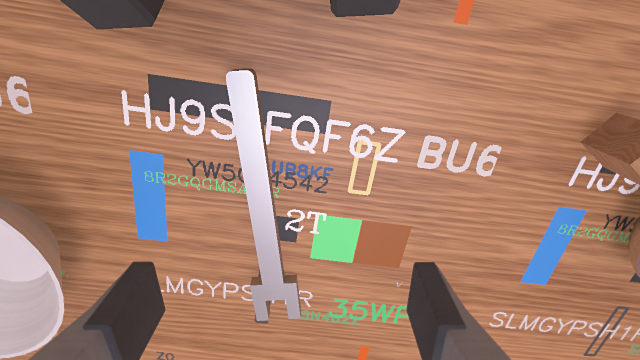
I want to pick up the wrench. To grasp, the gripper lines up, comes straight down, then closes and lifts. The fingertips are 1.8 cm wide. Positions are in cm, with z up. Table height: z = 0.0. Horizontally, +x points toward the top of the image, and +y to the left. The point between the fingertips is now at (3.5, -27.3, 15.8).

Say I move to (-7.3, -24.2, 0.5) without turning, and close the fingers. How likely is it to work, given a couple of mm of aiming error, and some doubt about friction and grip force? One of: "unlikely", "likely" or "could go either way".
likely
